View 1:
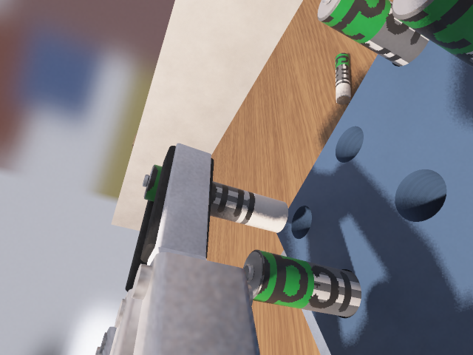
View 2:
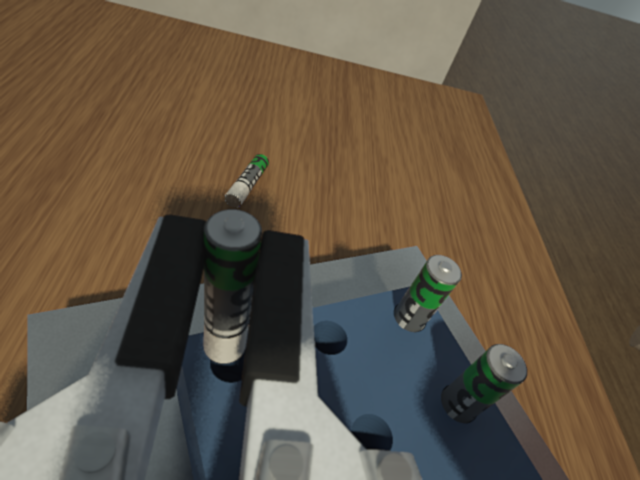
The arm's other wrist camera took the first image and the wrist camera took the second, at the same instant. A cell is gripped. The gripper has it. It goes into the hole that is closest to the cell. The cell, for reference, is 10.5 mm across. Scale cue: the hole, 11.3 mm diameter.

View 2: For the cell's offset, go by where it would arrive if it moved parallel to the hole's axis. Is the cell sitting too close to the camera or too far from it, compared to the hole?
Too far

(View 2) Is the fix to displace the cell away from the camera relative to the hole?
No

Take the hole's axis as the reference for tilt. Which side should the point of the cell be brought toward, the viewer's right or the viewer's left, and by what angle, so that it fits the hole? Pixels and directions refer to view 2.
The viewer's left, 2°

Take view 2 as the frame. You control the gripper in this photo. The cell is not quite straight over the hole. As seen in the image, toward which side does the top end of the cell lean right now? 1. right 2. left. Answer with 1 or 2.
2

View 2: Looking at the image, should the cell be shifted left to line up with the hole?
No

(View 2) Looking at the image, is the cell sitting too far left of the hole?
Yes

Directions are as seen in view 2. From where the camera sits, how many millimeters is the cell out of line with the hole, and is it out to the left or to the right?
2 mm, to the left
